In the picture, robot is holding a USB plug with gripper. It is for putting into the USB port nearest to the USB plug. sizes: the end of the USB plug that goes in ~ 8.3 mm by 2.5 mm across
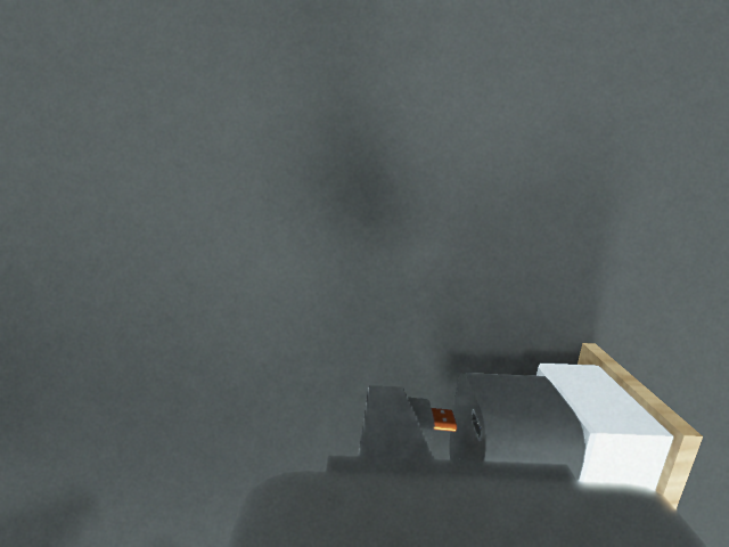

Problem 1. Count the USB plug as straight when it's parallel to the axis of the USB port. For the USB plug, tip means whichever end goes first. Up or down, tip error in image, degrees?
Down 3°
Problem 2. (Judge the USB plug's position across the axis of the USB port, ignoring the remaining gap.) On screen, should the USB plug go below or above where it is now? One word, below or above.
below
